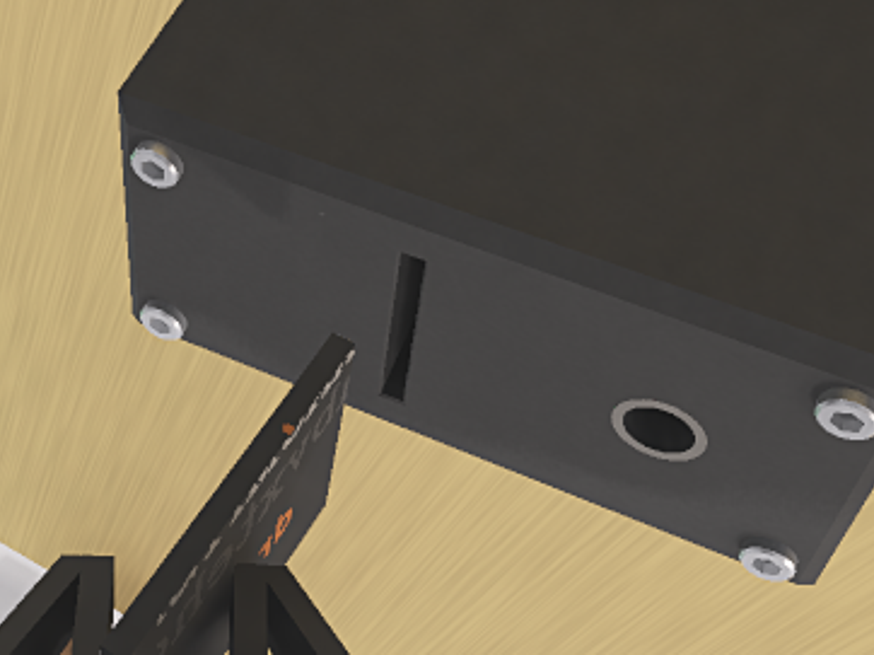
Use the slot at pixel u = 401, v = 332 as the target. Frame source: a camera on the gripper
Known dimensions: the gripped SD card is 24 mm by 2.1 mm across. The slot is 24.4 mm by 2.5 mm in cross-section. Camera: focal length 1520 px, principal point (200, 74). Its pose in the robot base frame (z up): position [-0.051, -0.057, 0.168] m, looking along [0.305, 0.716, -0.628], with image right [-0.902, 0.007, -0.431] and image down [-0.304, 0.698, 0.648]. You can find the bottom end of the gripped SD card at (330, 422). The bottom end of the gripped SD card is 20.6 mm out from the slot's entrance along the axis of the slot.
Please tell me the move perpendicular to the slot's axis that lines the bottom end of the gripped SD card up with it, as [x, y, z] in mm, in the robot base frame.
[-0.1, 13.6, 0.0]
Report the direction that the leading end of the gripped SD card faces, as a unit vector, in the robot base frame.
[-0.13, 0.06, -0.99]
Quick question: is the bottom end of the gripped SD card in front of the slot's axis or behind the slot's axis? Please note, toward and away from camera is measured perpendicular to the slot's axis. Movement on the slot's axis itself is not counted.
in front
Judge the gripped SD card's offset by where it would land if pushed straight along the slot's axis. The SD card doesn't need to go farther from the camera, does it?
Yes, it does.
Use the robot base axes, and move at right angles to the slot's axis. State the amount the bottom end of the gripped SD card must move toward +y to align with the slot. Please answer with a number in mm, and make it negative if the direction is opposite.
13.6
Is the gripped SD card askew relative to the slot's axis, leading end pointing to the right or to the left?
right
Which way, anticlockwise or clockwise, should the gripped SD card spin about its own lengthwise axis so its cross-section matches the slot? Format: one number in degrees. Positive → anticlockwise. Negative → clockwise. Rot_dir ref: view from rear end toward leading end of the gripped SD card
1.3
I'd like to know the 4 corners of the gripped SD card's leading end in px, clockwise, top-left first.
(333, 330), (356, 342), (327, 503), (306, 491)
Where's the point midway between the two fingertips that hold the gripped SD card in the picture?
(173, 585)
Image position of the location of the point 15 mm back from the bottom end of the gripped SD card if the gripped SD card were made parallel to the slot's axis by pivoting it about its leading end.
(258, 572)
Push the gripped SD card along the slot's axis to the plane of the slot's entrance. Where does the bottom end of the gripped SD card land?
(412, 248)
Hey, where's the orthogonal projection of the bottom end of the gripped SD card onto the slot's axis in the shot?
(322, 502)
